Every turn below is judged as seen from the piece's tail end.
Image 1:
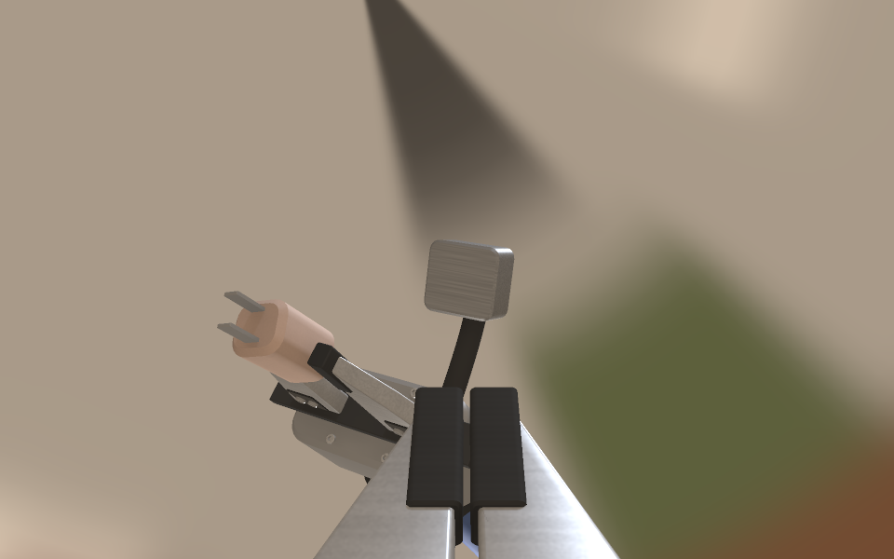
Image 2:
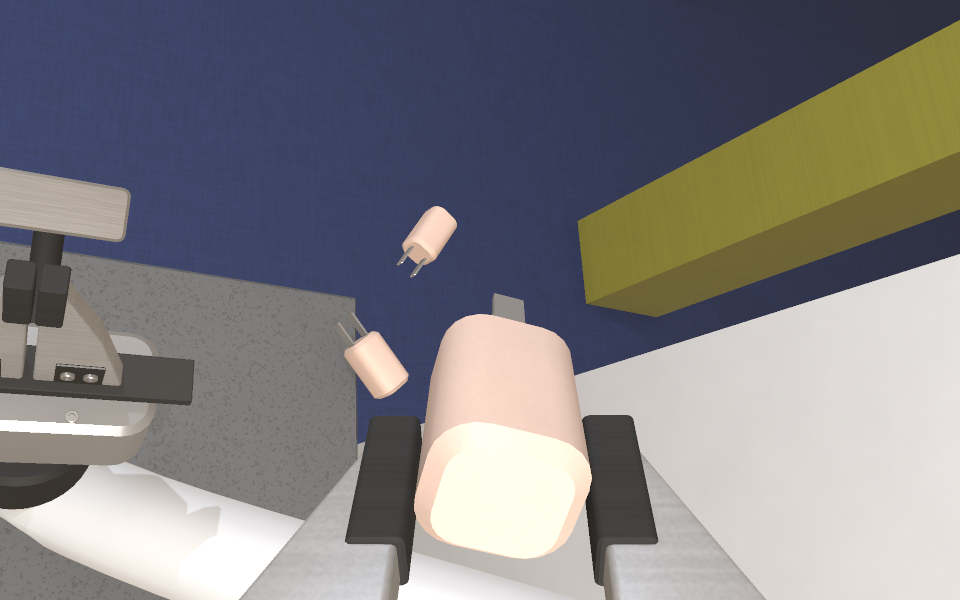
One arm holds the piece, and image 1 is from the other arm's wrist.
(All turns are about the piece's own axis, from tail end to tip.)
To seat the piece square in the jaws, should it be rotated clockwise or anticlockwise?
Anticlockwise
